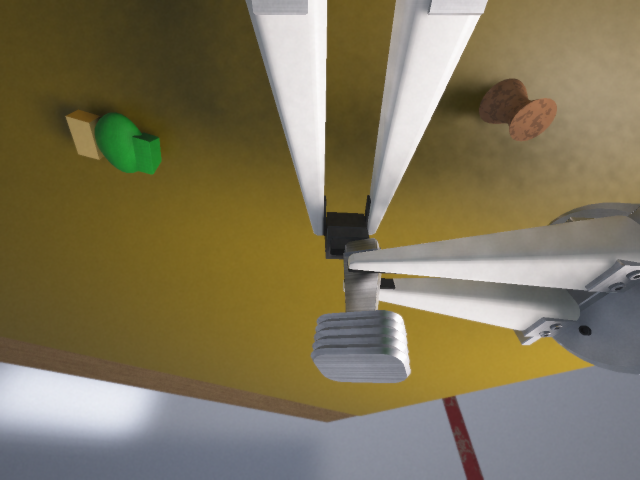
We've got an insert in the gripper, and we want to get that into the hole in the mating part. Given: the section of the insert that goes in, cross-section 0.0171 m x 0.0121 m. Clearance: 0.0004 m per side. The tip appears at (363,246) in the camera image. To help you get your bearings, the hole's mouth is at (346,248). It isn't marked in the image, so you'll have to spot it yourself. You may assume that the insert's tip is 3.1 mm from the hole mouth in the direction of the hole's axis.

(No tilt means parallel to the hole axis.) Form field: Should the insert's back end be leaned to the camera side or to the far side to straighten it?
The back end should be leaned 3° to the far side.
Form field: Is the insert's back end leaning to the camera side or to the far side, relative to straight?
The back end leans 3° to the camera side.
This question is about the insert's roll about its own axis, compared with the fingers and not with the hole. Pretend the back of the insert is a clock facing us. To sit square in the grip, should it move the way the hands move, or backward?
It should move the way the hands move, 24°.
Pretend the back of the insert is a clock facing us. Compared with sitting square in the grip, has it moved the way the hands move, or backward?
It has moved backward, 24°.
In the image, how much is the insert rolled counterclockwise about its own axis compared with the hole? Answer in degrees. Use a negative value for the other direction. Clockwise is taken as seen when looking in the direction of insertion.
23
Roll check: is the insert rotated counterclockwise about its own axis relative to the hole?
yes
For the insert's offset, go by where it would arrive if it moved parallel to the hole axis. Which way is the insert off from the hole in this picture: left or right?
right
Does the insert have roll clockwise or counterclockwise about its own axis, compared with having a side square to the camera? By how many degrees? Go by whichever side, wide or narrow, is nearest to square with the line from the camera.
14 degrees counterclockwise
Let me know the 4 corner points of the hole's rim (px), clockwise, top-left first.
(331,239), (364,240), (360,257), (329,256)
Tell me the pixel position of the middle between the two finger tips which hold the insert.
(346,274)
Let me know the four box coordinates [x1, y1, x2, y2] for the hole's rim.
[329, 239, 364, 257]
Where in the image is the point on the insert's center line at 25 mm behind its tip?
(362,282)
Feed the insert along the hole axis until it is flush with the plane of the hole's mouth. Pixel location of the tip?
(362,243)
